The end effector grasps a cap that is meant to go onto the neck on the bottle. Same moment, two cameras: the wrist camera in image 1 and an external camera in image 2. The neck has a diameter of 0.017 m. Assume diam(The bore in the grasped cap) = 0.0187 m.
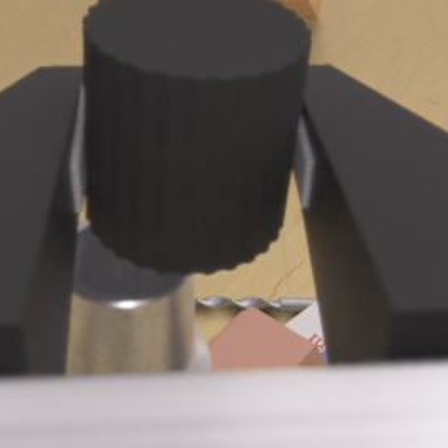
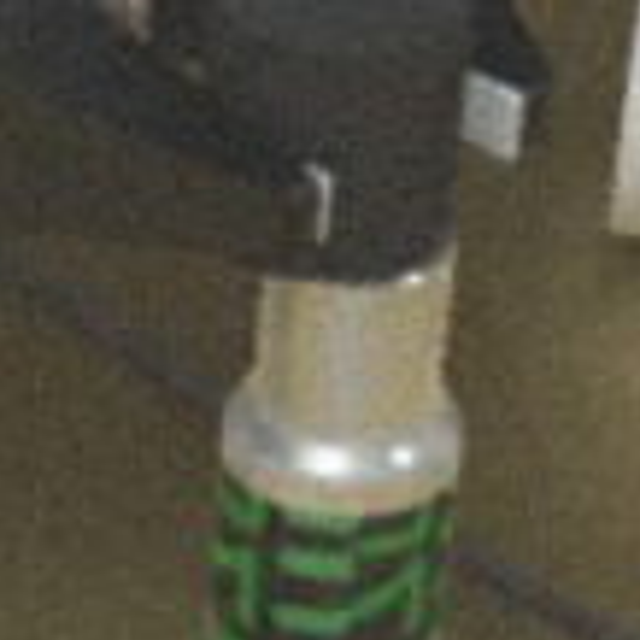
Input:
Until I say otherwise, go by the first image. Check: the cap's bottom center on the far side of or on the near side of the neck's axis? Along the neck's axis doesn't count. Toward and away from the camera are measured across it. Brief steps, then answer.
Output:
The first image: bottom at (185, 207), neck at (126, 252)
The second image: bottom at (321, 213), neck at (361, 236)
Let g be the gap along the axis, d the offset away from the first image's camera, and s the offset to the right in the first image
s ≈ 7.0 mm
In the first image it looks 4.9 mm out along the axis: 0.74 g + 0.68 d - 0.03 s = 4.9
In the second image it looks 1.8 mm out along the axis: 0.86 g - 0.35 d - 0.37 s = 1.8
Solving: g = 5.7 mm, d = 1.4 mm
Answer: far side

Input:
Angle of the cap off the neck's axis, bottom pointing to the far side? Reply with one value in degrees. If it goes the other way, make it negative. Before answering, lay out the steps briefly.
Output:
If it were straight, the cap would be seen about 51° from end-on
It's seen about 52° from end-on
Its back end leans 52 - 51 = 1° to the far side, so its bottom points to the near side
Answer: -1

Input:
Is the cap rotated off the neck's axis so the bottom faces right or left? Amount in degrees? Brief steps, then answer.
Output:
Bottom at (185, 207)
20 mm back along its center line: (196, 55)
If it were straight, that would be at (190, 57)
The difference has a component of 6.0 px right
At about 9.65 px/mm, that's 6.0 / 9.65 = 0.6 mm
Its back end leans asin(0.6 / 20) = 2° that way, so its bottom points left
Answer: 2° left

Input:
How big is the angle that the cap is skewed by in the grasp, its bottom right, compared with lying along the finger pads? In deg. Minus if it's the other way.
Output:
-3

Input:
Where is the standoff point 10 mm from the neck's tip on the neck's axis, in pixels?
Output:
(124, 185)

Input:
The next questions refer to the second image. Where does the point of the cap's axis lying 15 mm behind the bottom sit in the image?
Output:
(335, 69)

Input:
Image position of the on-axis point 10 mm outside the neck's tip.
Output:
(371, 140)

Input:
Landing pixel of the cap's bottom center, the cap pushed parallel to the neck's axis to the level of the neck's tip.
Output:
(316, 267)

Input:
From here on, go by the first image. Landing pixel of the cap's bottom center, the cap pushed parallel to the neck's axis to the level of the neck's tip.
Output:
(184, 244)
